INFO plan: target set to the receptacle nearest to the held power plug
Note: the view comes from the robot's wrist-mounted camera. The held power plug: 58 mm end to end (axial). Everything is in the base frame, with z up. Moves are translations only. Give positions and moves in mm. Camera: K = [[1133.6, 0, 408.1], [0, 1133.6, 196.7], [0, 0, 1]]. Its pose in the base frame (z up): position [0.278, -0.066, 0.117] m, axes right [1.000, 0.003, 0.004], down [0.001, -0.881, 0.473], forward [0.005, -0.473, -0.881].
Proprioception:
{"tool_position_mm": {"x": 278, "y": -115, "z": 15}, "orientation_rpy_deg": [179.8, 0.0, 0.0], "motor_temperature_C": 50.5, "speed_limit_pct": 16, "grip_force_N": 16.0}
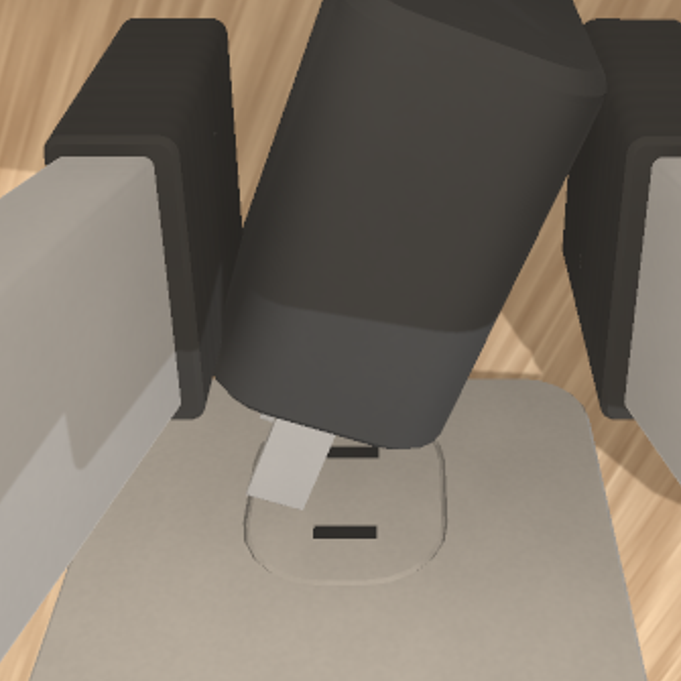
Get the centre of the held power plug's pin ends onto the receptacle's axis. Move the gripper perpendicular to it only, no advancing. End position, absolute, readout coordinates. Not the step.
{"x": 286, "y": -115, "z": 16}
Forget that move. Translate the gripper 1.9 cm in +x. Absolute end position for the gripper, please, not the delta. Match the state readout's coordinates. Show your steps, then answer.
Now at {"x": 278, "y": -115, "z": 15}
Move by {"x": 19, "y": 0, "z": 0}
x: 278 + 19 = 297
y: -115 + 0 = -115
z: 15 + 0 = 15
So: {"x": 297, "y": -115, "z": 15}
